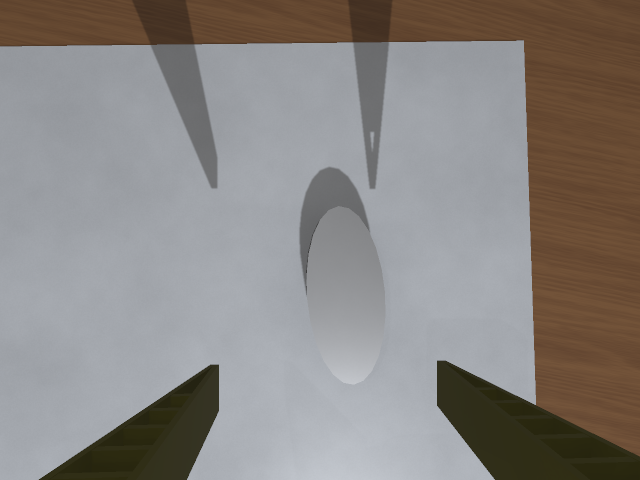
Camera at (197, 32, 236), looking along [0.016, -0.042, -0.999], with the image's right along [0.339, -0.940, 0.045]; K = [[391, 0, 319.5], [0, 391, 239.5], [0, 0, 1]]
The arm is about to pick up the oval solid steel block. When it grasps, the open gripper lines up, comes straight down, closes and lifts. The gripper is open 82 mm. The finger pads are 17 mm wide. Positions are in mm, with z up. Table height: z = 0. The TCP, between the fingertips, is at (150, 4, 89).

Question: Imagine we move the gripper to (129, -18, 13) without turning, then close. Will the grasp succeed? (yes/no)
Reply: no

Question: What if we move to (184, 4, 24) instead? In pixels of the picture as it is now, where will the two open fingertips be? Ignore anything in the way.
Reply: (266, 280) and (417, 279)

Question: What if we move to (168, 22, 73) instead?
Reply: (200, 317) and (398, 314)

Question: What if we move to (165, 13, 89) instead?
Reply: (209, 341) and (427, 338)

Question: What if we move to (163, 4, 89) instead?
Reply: (231, 353) and (448, 350)
